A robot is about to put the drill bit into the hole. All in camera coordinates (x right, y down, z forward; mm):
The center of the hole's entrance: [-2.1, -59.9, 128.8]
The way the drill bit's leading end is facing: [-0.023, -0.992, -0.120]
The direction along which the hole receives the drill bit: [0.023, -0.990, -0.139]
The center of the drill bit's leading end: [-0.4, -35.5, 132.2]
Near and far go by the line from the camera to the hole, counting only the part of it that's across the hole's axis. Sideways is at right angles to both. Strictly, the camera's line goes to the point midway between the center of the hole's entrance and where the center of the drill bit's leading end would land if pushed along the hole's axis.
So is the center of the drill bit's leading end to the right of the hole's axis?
yes
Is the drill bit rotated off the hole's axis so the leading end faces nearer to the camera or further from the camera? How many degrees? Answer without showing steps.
1.1° further
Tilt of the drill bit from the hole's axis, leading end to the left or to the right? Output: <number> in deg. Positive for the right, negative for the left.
-2.6
